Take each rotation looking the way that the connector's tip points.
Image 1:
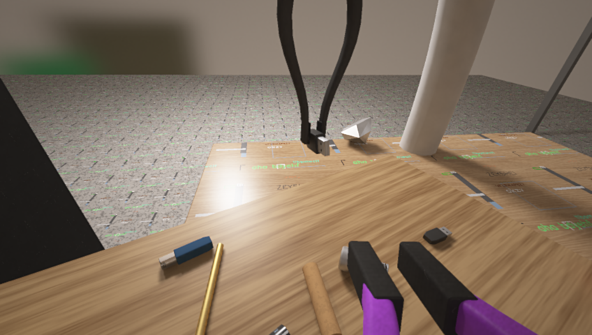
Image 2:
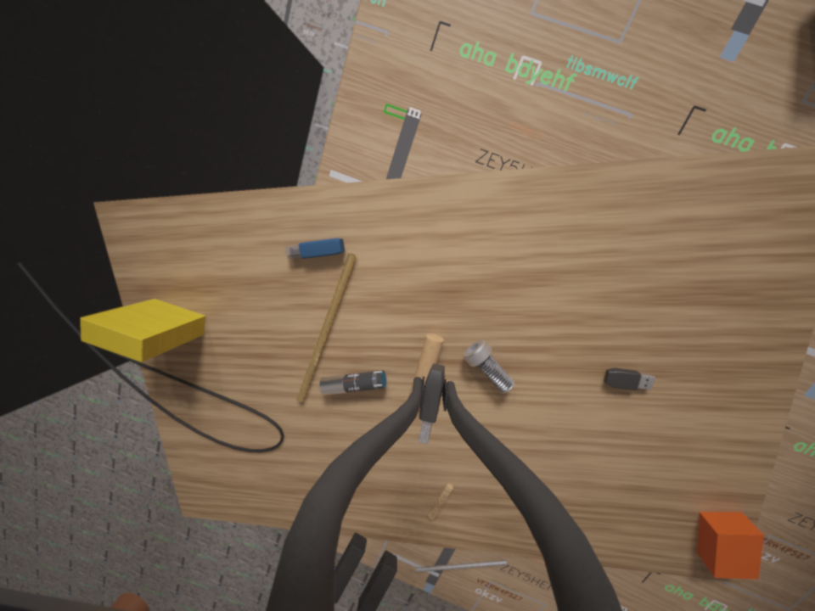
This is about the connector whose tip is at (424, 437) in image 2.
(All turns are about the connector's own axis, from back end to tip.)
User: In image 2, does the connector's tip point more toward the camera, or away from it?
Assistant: Away

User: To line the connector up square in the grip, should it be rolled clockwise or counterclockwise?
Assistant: Counterclockwise

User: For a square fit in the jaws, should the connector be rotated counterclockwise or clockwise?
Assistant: Counterclockwise
